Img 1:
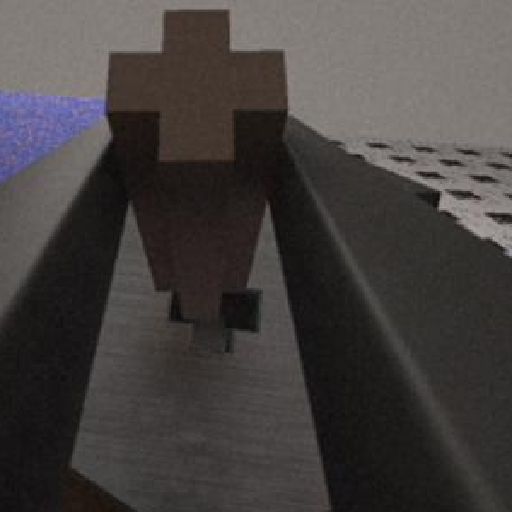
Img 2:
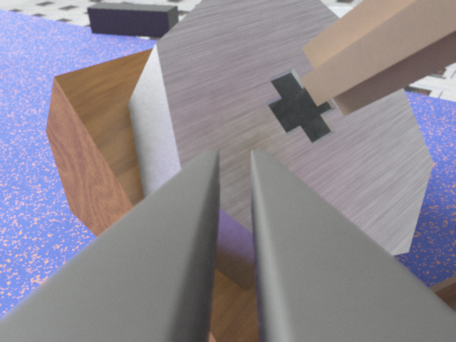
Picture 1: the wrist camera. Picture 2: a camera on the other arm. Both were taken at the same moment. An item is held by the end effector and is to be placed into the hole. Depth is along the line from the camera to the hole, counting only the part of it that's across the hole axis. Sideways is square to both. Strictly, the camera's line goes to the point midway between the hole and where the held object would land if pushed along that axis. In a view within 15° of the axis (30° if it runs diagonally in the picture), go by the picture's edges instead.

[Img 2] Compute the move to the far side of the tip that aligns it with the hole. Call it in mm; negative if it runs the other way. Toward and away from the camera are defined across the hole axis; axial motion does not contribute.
5
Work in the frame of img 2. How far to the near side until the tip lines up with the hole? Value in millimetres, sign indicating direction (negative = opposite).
-5
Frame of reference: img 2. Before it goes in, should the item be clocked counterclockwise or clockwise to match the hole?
clockwise
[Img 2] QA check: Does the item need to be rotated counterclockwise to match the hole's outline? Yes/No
No
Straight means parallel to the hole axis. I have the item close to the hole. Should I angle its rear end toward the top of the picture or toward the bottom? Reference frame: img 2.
Top
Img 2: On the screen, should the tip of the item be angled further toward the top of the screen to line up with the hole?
No
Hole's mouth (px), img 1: (214, 305)
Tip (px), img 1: (200, 274)
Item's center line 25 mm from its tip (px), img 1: (200, 244)
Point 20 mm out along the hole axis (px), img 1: (219, 277)
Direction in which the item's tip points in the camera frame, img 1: [0.03, 0.46, 0.89]
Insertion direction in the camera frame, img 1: [-0.04, 0.58, 0.81]
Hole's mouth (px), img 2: (302, 105)
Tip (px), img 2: (331, 76)
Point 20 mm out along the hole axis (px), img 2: (340, 72)
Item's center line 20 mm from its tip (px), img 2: (384, 43)
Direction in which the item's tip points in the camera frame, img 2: [-0.47, 0.23, 0.85]
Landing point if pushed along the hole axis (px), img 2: (293, 109)
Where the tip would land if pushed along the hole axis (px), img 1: (197, 302)
